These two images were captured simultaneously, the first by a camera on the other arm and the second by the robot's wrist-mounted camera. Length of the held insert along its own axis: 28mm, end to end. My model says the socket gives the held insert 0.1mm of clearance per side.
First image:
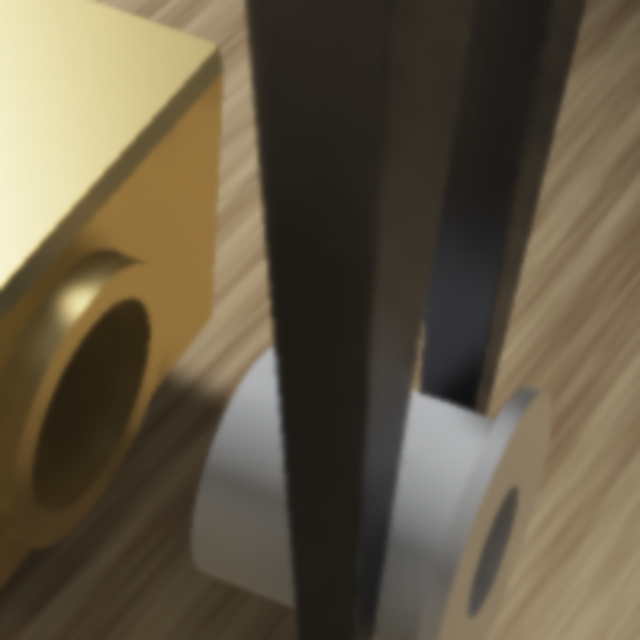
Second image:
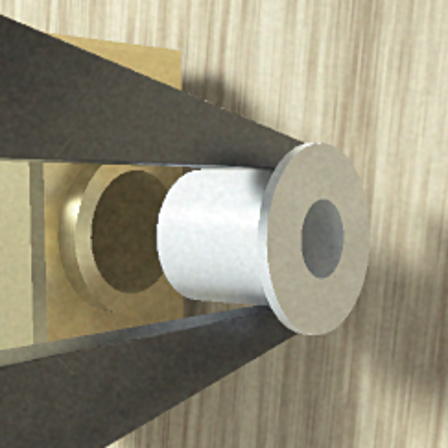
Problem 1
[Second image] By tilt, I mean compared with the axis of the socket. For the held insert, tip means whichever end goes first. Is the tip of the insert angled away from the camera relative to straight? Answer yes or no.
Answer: yes
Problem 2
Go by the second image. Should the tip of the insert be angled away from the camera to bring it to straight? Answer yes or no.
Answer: no
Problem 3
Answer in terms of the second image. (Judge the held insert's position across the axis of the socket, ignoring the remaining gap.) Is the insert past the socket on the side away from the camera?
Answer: No
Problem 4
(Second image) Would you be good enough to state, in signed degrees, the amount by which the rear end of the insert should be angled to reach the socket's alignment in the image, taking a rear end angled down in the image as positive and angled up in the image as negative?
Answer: +2°
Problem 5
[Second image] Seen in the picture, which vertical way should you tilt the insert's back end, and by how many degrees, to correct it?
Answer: Down, 2°
